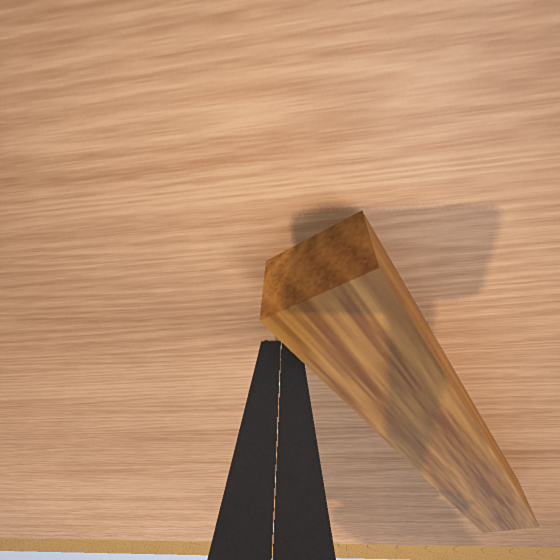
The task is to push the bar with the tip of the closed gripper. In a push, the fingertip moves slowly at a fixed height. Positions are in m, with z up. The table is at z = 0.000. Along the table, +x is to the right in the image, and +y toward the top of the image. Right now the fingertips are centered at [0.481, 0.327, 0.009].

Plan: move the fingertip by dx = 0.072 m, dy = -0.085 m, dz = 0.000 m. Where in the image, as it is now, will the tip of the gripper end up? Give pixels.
[431, 465]

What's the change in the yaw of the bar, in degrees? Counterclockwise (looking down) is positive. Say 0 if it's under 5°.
0

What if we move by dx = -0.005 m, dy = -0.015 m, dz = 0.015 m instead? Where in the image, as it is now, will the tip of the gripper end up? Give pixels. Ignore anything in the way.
[263, 422]

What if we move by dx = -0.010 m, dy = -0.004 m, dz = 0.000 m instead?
[248, 358]

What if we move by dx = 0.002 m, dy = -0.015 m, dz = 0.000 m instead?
[285, 380]

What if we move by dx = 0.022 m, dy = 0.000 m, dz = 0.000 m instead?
[353, 355]

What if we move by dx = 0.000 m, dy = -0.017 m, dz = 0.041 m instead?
[274, 531]

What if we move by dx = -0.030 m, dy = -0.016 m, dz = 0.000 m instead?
[193, 378]
